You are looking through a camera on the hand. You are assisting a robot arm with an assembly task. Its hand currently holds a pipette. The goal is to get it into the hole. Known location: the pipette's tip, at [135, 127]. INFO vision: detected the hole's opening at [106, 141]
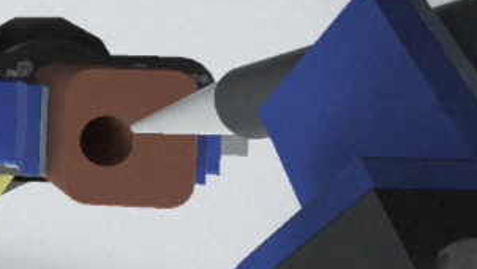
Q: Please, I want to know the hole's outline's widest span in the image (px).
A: 53
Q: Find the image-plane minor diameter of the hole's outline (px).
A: 51
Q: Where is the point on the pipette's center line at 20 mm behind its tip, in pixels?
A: [185, 116]
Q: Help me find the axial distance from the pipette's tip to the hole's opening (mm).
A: 17.8
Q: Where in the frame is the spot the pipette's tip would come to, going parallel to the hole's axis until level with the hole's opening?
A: [110, 120]
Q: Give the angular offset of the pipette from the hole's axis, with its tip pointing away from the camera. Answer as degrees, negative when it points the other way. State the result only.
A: -4
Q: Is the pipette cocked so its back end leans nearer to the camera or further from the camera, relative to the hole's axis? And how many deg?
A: 4 degrees further
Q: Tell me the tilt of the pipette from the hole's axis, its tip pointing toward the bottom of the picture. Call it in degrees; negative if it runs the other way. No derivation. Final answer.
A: 14
